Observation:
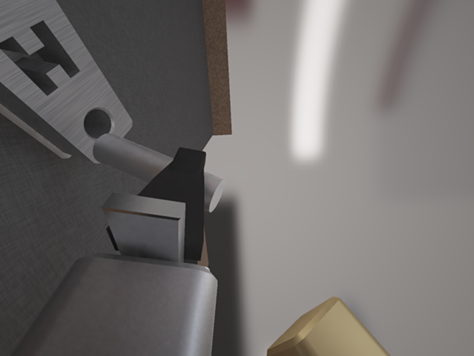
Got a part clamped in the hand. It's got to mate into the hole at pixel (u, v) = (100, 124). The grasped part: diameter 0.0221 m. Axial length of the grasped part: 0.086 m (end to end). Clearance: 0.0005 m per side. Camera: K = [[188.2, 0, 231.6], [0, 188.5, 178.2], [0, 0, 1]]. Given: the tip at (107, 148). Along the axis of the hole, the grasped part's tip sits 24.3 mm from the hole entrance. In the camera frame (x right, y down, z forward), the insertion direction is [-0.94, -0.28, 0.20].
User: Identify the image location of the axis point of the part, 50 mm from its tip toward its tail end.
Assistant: (168, 174)

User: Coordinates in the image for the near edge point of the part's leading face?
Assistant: (93, 145)

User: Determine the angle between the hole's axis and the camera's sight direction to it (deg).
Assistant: 41°

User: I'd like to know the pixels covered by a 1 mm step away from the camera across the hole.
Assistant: 1.2

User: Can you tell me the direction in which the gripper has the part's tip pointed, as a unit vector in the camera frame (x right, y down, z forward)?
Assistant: [-0.91, -0.37, 0.18]

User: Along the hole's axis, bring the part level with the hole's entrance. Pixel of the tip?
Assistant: (80, 140)

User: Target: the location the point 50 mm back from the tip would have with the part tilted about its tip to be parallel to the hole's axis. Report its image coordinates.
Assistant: (169, 167)

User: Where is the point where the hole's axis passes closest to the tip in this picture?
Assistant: (125, 132)

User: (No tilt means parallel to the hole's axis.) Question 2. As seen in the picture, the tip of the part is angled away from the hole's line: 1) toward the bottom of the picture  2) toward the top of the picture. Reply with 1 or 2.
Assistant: 2

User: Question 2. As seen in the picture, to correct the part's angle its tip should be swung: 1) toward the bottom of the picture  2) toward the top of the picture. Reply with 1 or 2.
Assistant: 1

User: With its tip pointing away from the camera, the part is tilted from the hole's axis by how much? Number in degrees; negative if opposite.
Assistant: -1

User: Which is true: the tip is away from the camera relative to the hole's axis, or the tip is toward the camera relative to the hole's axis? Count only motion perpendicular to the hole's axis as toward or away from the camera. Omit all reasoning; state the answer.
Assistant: Toward
